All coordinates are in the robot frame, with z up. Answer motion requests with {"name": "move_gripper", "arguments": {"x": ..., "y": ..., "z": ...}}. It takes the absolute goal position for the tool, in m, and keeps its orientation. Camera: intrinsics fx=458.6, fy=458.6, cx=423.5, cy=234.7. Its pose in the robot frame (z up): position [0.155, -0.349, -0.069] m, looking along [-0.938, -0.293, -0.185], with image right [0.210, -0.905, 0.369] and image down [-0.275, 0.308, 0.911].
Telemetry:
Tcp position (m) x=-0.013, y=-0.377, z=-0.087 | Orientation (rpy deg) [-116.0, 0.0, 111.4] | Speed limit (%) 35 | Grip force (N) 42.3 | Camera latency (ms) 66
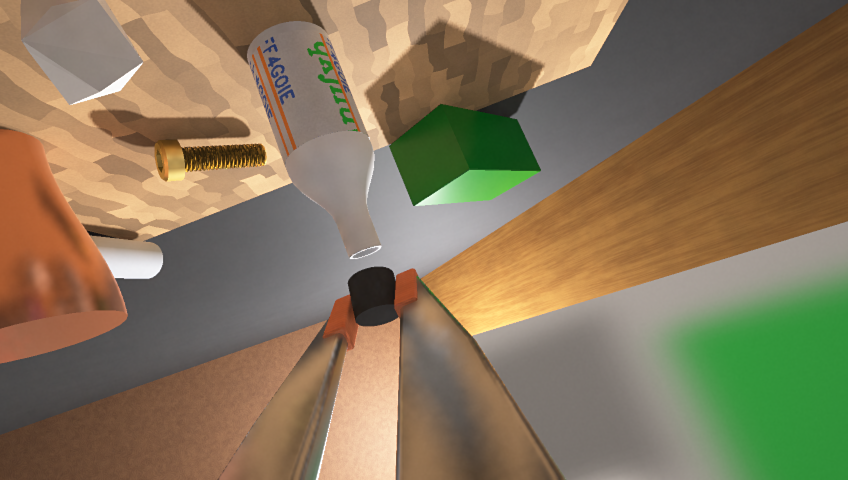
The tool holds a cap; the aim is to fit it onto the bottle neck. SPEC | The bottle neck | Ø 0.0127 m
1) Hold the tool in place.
{"name": "move_gripper", "arguments": {"x": -0.013, "y": -0.377, "z": -0.087}}
